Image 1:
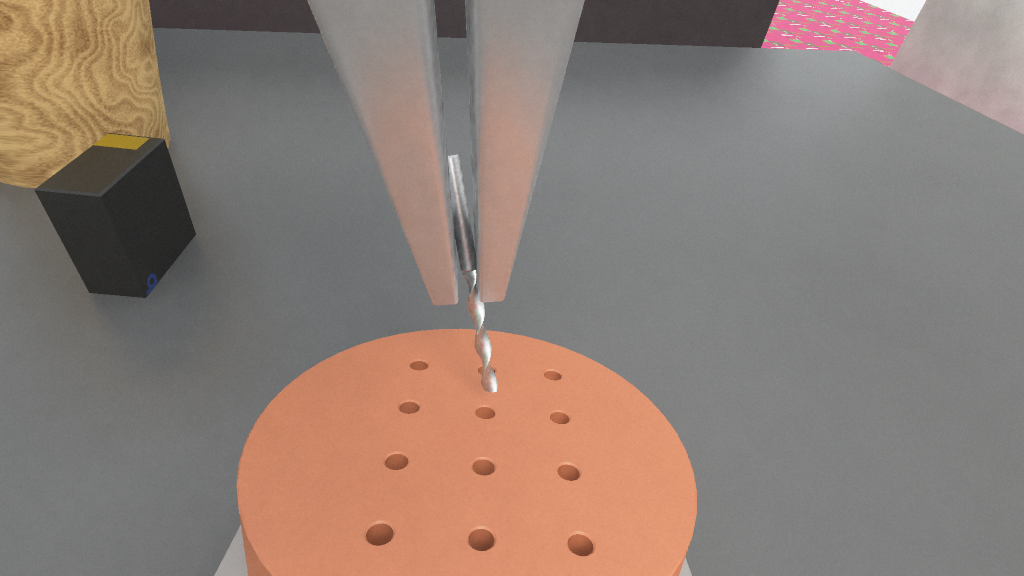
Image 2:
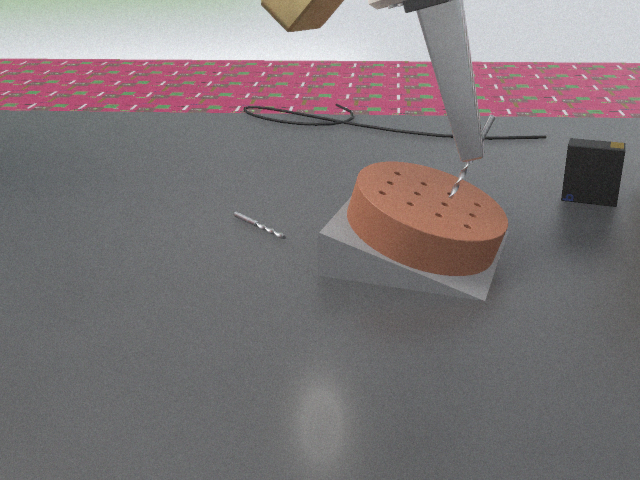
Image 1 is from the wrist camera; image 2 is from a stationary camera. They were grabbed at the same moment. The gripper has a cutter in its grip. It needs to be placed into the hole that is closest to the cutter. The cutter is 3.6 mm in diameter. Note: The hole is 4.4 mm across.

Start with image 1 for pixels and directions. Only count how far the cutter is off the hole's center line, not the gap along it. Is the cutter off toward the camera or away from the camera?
away from the camera
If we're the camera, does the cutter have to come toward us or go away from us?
toward us
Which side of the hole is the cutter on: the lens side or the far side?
the far side
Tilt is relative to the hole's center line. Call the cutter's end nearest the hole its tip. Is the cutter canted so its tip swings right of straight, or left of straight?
Right
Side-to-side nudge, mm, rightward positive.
-1 mm
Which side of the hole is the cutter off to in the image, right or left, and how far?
Right, 1 mm
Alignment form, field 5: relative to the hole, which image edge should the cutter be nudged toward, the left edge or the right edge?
Left edge
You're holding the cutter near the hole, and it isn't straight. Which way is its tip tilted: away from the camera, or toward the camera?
toward
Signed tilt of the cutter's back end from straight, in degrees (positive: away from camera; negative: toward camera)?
+5.3°
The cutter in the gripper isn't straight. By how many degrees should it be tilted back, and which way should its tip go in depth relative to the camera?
5.3°, tip away from the camera
